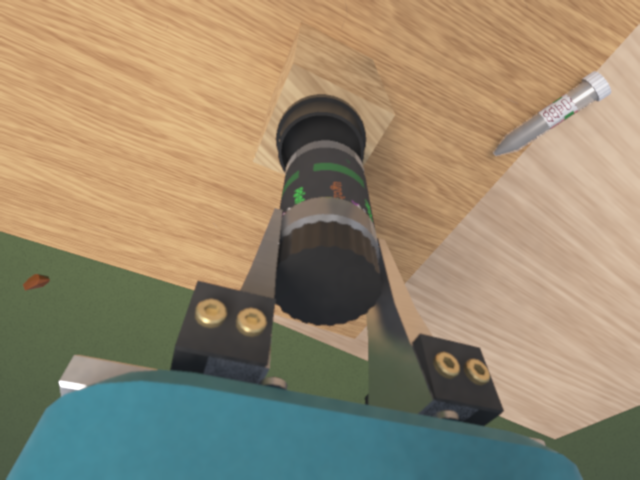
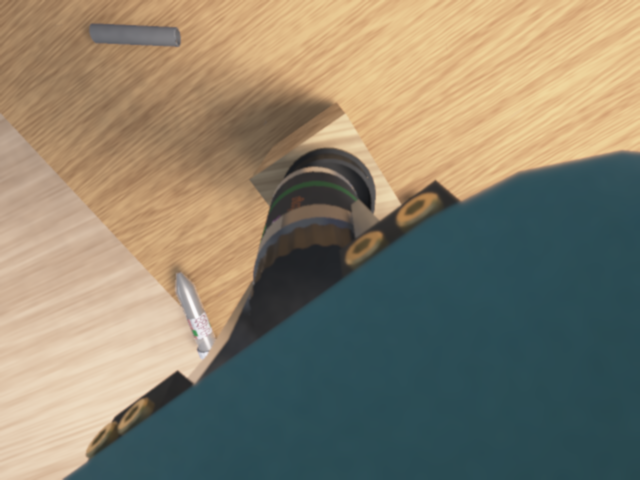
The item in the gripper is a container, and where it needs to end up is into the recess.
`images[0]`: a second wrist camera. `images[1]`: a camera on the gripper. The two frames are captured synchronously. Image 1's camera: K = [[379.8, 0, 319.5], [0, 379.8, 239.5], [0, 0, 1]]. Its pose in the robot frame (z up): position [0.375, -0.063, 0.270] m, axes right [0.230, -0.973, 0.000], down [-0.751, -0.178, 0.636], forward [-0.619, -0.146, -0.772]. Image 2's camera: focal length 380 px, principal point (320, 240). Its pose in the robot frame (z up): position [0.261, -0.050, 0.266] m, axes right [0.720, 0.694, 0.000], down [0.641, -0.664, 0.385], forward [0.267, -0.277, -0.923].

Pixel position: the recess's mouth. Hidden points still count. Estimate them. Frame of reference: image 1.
(321, 154)
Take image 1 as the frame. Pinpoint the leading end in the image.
(324, 176)
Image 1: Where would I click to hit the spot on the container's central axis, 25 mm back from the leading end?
(325, 206)
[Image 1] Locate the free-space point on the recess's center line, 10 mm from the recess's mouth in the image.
(321, 165)
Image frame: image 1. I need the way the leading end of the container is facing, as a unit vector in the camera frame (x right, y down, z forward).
[0.01, -0.61, 0.79]
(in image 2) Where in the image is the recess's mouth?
(328, 205)
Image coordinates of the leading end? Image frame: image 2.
(314, 209)
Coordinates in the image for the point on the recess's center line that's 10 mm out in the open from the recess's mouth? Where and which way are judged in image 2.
(329, 213)
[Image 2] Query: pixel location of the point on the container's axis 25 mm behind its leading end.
(316, 233)
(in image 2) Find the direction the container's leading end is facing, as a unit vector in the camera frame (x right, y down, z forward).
[-0.04, -0.40, 0.92]
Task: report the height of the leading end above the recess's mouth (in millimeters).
9.7 mm
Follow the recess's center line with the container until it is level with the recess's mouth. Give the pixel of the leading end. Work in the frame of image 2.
(315, 202)
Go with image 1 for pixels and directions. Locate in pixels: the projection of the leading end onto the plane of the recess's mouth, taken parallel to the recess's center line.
(324, 165)
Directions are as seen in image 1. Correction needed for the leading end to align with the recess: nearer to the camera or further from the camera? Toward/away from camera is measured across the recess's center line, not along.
nearer
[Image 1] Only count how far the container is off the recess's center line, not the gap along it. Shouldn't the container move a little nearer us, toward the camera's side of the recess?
Yes
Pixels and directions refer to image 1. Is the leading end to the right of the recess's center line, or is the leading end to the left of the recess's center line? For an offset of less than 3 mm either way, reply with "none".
none
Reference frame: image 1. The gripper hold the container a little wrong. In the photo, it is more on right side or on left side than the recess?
Right side
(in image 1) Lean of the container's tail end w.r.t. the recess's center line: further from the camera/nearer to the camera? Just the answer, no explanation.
nearer
